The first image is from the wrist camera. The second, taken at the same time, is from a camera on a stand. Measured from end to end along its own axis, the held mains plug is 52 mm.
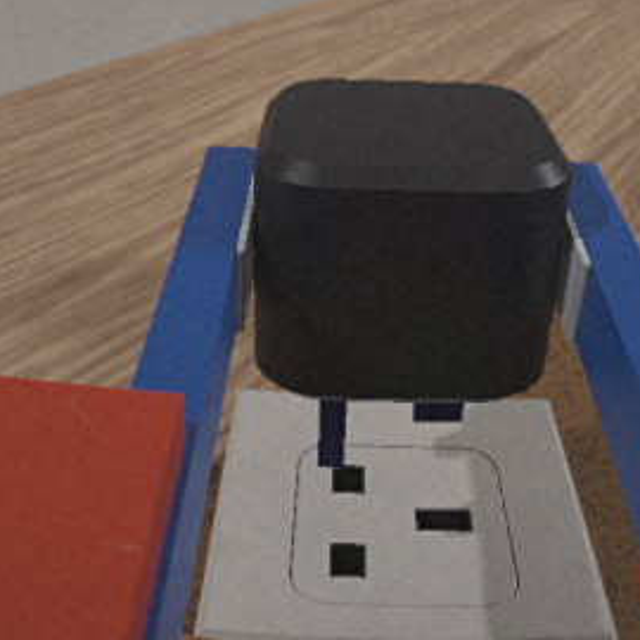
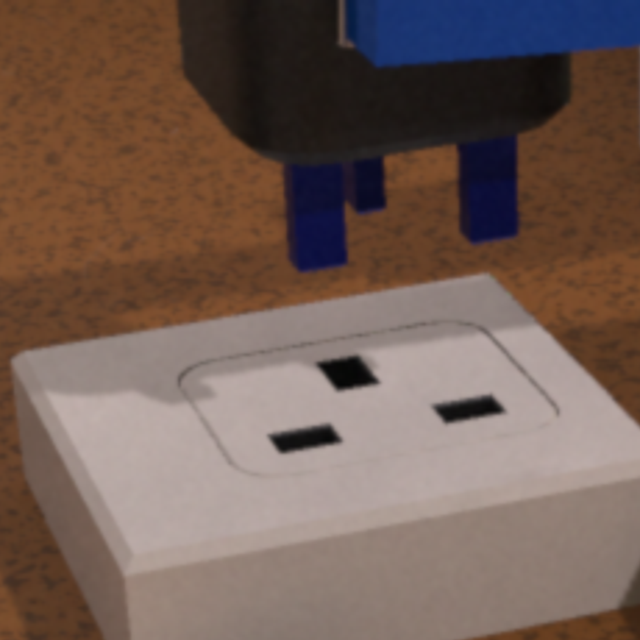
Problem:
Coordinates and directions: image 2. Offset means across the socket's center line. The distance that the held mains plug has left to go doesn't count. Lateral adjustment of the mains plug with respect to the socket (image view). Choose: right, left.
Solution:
Left

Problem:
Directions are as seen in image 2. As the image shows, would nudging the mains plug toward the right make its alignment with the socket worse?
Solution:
Yes

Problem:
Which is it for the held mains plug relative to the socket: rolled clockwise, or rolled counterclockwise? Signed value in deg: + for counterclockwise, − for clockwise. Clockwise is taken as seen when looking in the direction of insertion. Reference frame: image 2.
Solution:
0

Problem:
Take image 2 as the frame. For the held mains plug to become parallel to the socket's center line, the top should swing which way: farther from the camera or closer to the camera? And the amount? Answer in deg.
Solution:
1° farther

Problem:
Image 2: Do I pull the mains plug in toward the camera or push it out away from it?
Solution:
Push it out away from the camera, 3.3 mm.

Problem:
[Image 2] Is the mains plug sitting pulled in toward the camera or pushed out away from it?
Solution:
Pulled in toward the camera, 3.3 mm.
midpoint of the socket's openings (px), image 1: [401, 519]
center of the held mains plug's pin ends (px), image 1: [390, 416]
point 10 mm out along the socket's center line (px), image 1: [406, 477]
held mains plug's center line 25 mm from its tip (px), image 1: [400, 284]
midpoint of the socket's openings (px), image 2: [365, 394]
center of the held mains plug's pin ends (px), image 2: [380, 223]
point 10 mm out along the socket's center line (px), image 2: [361, 323]
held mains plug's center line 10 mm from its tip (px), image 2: [376, 147]
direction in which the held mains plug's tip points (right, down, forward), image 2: [0.04, 0.85, 0.52]
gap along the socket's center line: 24.8 mm
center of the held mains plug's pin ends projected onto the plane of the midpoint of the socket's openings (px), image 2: [389, 404]
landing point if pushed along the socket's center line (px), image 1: [379, 526]
